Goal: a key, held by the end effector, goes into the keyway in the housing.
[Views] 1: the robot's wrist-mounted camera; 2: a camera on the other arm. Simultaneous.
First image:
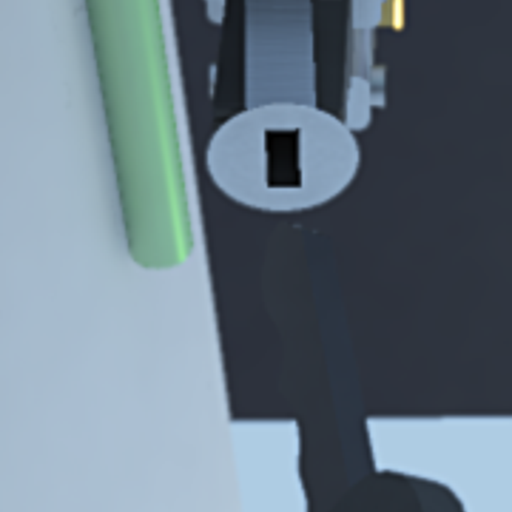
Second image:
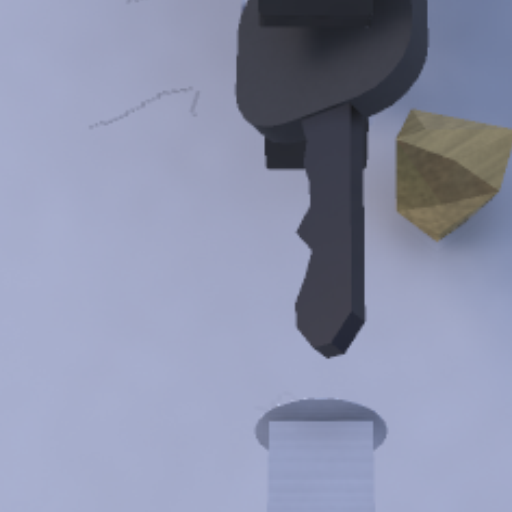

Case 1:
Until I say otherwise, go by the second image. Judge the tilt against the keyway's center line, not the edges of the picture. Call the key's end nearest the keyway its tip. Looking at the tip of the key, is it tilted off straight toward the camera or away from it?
Away

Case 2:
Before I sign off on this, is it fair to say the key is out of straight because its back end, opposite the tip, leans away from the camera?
No

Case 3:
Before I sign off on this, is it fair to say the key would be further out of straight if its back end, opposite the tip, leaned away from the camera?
No

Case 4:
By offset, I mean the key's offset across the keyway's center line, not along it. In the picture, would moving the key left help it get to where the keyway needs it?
Yes
